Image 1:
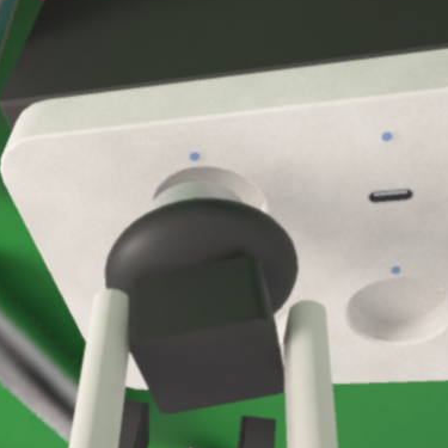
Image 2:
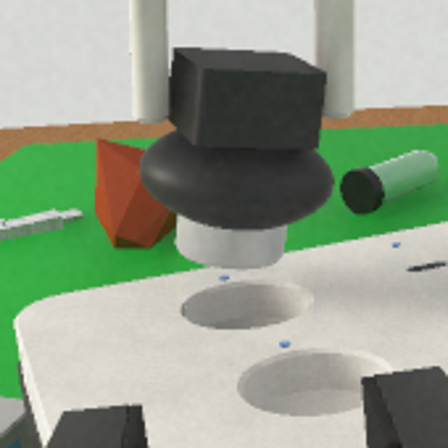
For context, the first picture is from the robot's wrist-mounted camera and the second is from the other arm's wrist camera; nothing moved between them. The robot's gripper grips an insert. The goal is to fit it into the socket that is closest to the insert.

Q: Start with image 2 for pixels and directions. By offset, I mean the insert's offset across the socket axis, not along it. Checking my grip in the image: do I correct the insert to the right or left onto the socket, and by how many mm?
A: Right, 2.3 mm
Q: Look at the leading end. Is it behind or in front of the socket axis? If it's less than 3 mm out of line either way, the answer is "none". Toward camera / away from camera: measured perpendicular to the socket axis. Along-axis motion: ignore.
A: behind
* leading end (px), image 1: (195, 217)
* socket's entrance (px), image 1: (210, 211)
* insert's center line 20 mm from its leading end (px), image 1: (203, 293)
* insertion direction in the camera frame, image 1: [0.12, -0.74, 0.67]
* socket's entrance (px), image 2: (246, 303)
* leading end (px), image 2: (229, 251)
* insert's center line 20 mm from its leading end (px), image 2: (239, 150)
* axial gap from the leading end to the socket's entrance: 8.5 mm
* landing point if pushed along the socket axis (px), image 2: (233, 293)
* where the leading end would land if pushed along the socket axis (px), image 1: (200, 189)
